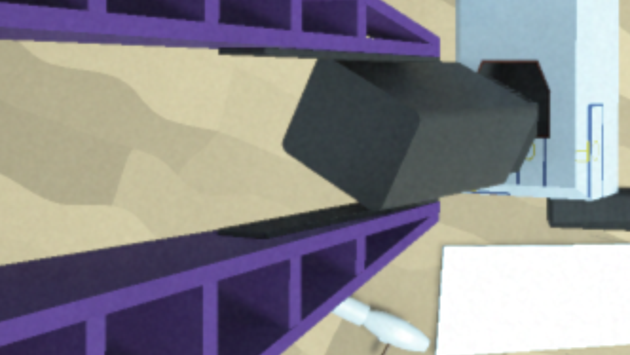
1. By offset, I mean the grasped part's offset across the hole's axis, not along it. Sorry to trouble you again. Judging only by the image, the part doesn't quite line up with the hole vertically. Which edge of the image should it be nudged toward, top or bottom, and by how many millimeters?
Top, 4 mm
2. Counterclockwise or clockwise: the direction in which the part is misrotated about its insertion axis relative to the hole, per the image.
clockwise
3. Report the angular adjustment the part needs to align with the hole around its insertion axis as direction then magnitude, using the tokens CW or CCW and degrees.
CCW 27.1
